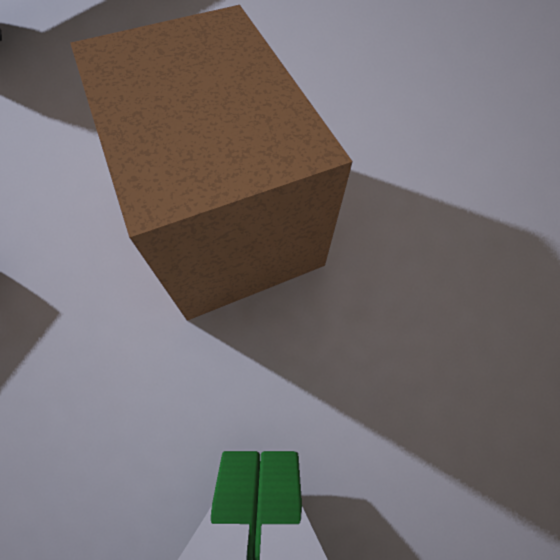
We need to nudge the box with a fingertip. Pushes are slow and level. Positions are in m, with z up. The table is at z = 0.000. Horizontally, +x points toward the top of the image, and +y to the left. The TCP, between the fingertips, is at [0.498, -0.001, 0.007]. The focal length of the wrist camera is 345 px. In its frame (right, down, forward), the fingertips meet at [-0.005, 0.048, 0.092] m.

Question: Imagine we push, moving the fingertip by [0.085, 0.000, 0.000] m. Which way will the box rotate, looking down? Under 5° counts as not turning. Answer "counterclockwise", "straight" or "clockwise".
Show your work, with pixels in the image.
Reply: The push goes from [260, 460] to [265, 205].
In the image, it goes mostly up.
The center of mass is at [212, 167]. Projected to the push's height, it's at [220, 203].
The push's line passes right of the center of mass.
Pushing up, right of the center of mass, turns it counterclockwise.
Answer: counterclockwise

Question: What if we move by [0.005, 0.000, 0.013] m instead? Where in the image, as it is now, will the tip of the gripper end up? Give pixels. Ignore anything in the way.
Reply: [258, 441]

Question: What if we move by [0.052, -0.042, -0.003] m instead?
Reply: [386, 288]

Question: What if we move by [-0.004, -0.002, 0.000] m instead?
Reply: [266, 477]
